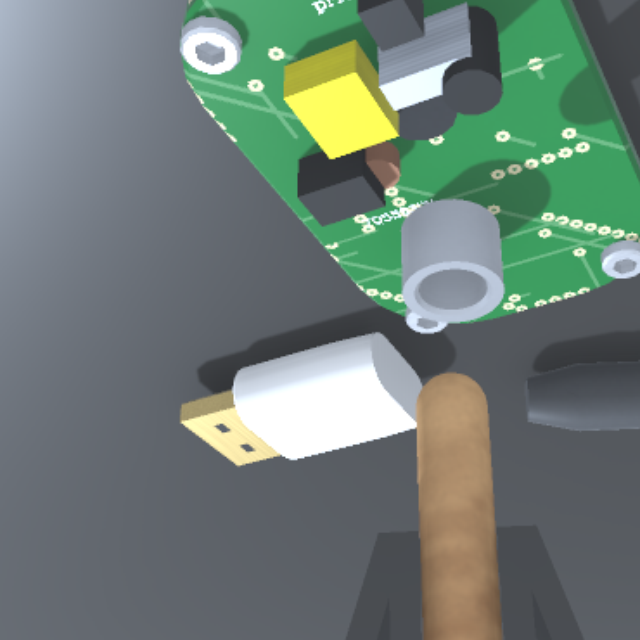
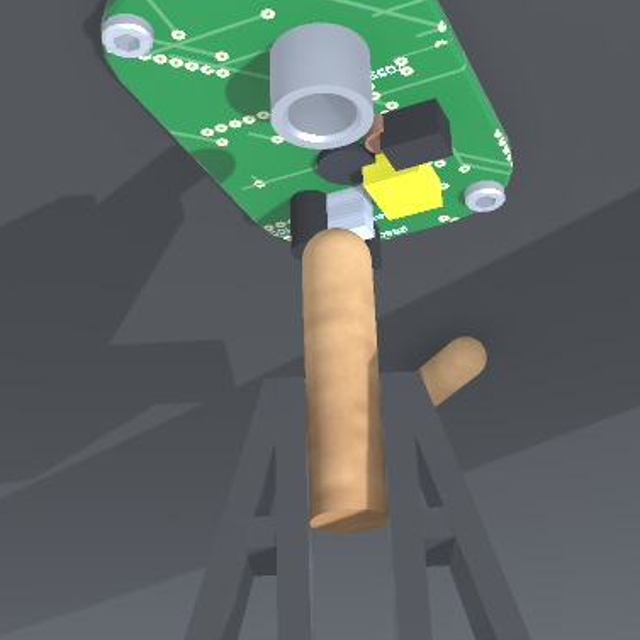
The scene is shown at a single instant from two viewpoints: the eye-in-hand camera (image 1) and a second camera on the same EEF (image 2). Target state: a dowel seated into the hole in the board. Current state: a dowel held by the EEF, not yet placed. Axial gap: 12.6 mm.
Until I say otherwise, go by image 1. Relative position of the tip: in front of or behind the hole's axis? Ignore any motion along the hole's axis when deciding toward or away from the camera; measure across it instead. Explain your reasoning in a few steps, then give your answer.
Image 1: tip at (450,378), hole at (453,293)
Image 2: tip at (335,233), hole at (322,118)
Let g be the gap along the axis, d the offset away from image 1's camera, and s the offset to the right in image 1
s ≈ -0.8 mm
In image 1 it looks 8.4 mm out along the axis: 0.81 g + 0.59 d = 8.4
In image 2 it looks 11.7 mm out along the axis: 0.79 g - 0.61 d + 0.01 s = 11.7
Solving: g = 12.5 mm, d = -3.0 mm
Final answer: In front
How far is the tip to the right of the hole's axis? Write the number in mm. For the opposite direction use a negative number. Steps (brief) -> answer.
Tip at (450,378), hole at (453,293)
Gap along the axis ≈ 12.6 mm
Pushed straight in, it lands at (445,277)
Its miss has a component of 7.2 px to the left
Scale that way ≈ 9.4 px/mm
Offset = 7.2 / 9.4 = 0.8 mm
Final answer: -0.8
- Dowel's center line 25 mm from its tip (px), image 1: (461,613)
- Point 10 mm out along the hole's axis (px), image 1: (457,371)
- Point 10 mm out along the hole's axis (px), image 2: (325,197)
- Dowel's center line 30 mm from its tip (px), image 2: (348,513)
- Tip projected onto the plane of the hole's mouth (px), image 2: (330,134)
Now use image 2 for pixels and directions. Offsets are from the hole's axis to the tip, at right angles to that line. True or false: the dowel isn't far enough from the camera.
False
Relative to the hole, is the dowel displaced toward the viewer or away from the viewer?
Away from the viewer
